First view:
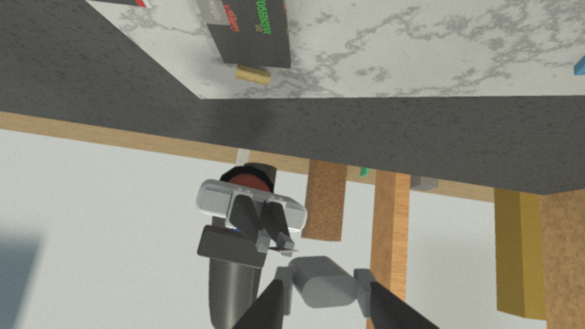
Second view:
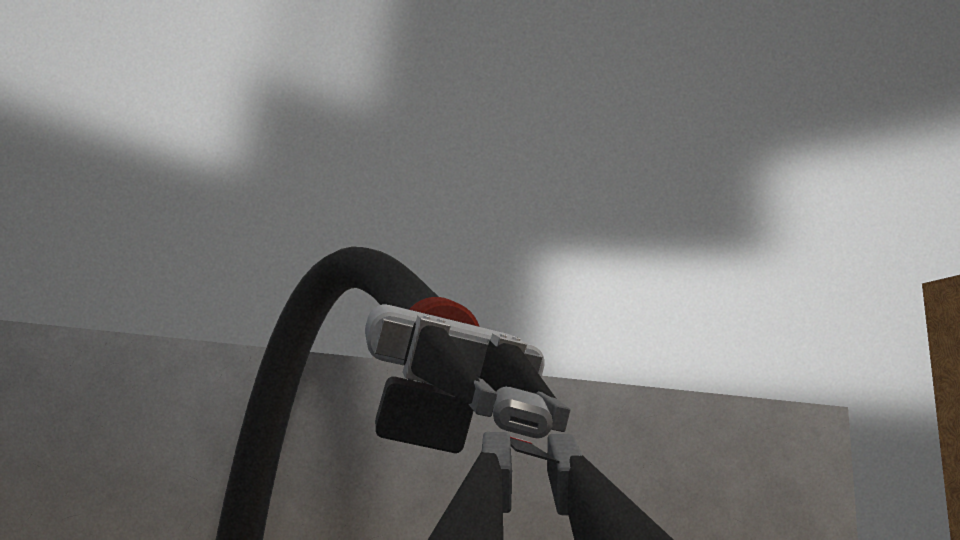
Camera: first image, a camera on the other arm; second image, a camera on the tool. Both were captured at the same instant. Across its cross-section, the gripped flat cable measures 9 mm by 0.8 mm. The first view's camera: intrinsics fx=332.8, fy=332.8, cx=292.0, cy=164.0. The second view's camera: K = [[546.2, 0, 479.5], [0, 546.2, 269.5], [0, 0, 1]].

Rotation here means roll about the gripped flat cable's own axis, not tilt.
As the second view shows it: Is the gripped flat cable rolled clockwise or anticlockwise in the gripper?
Clockwise
